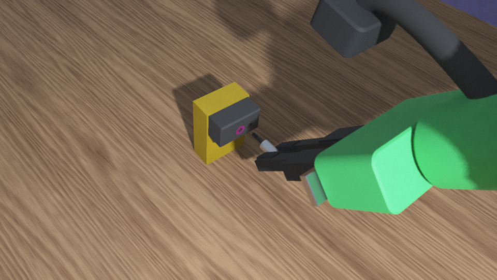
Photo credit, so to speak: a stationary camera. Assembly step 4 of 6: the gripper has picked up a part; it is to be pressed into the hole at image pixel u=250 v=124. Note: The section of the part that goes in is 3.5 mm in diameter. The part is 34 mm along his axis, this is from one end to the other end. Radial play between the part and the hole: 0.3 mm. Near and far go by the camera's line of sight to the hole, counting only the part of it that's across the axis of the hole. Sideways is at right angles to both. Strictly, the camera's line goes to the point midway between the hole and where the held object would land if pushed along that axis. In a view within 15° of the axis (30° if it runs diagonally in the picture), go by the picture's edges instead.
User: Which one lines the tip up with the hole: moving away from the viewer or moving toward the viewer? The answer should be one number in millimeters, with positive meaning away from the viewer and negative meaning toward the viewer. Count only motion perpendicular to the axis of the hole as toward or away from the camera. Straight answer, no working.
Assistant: -8.2

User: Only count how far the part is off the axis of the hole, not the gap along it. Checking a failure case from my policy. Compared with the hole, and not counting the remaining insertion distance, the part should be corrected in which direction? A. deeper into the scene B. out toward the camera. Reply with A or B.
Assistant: B
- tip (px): (252, 133)
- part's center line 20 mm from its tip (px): (268, 148)
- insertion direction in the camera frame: [-0.63, -0.62, 0.48]
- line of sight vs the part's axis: 63 deg
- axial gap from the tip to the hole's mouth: 3.3 mm
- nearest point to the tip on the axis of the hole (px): (252, 127)
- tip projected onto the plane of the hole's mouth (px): (250, 131)
